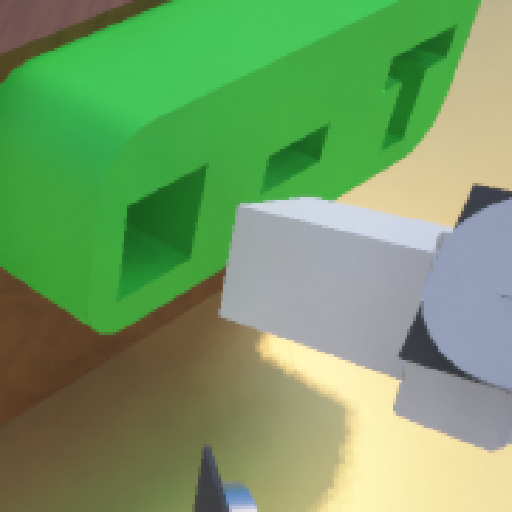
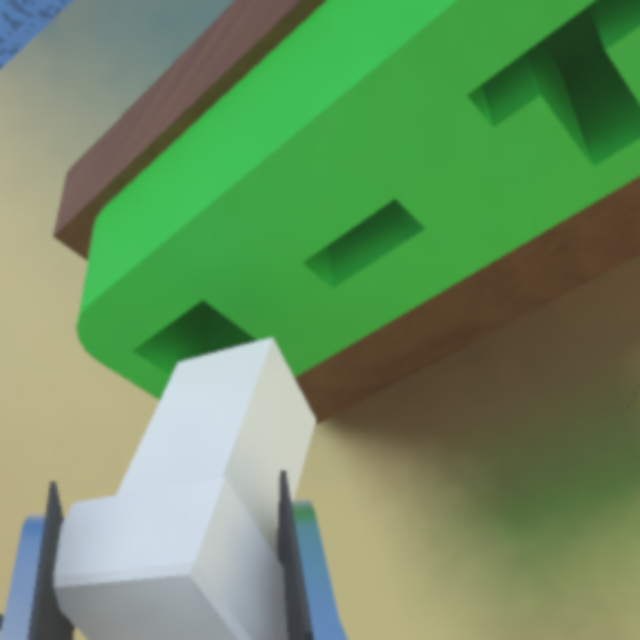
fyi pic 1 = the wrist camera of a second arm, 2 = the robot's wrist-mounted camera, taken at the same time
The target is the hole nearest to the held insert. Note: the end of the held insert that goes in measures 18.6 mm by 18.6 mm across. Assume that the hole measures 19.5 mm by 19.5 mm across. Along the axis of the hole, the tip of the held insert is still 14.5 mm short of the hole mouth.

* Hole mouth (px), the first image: [161, 233]
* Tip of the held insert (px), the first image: [264, 255]
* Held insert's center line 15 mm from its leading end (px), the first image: [339, 277]
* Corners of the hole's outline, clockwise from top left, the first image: [128, 205], [208, 162], [190, 258], [116, 302]
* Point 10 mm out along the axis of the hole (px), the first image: [206, 259]
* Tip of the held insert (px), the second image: [247, 391]
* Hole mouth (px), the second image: [203, 352]
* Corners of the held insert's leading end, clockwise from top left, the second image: [178, 362], [272, 337], [315, 420], [224, 438]
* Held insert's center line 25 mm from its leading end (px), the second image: [209, 493]
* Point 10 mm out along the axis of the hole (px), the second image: [201, 392]
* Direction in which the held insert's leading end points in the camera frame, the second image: [0.29, -0.71, 0.64]
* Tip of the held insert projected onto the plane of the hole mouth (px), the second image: [248, 331]
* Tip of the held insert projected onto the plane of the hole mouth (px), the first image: [199, 219]
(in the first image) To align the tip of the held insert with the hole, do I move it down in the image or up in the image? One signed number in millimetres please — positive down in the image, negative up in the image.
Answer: 5
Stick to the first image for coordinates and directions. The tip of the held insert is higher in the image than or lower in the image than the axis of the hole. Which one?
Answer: Higher
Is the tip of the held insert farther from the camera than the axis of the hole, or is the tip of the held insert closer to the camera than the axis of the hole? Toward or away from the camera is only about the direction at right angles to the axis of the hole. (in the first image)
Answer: Farther
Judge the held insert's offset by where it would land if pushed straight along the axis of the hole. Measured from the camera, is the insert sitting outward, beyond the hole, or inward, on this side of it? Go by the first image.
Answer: Outward
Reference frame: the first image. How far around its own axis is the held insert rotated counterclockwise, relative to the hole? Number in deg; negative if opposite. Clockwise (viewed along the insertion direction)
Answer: -15.8
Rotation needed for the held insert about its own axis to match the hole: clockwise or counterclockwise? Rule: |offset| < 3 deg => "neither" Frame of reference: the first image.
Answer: Counterclockwise
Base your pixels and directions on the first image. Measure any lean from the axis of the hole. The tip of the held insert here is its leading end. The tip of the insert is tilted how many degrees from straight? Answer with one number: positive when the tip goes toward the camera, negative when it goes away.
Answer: -12.3°
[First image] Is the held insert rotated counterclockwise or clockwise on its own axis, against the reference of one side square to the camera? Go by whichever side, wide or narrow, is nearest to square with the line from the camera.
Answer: Counterclockwise
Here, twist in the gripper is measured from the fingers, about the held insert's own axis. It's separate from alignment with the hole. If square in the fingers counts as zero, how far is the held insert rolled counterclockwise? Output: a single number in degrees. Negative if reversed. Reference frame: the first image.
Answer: 26.5
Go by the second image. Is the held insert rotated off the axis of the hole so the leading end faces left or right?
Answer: Right
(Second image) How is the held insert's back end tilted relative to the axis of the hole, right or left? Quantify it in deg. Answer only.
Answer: 13.3 deg left
